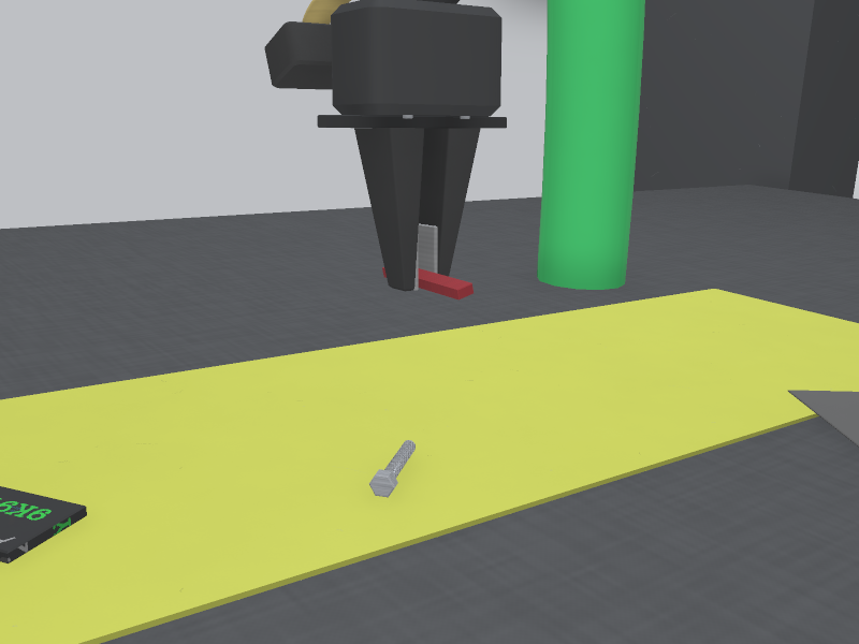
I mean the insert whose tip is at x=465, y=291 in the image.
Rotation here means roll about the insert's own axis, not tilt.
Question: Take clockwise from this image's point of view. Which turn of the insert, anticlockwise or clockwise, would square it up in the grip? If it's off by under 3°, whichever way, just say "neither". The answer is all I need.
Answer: Clockwise
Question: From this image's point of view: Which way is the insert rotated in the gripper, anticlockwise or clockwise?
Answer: Anticlockwise
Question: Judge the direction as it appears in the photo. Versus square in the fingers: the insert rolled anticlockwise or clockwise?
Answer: Anticlockwise
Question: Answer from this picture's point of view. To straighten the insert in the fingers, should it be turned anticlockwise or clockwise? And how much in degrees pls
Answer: Clockwise, 14°
